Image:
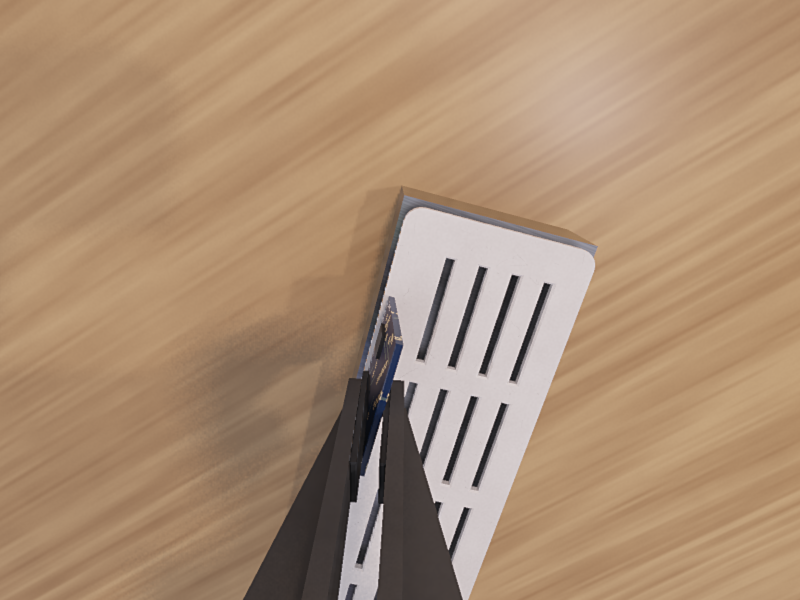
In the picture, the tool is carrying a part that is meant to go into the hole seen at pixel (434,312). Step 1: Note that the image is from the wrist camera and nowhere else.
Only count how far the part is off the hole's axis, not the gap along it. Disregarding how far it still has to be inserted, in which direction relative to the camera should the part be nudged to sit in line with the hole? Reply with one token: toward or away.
toward
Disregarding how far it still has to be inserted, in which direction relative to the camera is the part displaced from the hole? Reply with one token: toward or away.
away
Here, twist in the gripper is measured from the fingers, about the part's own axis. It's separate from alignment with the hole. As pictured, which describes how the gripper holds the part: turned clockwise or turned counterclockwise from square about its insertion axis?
It's held turned clockwise from square.
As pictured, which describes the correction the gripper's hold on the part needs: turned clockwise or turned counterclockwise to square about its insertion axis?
It needs to be turned counterclockwise.
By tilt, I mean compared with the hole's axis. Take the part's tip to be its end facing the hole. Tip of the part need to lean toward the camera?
Yes
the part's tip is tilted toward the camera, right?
no
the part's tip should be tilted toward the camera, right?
yes
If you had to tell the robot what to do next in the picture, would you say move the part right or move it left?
I'd say move it right.
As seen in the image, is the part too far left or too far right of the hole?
Too far left
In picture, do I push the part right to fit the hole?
Yes
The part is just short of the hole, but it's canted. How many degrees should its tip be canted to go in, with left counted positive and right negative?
-2°
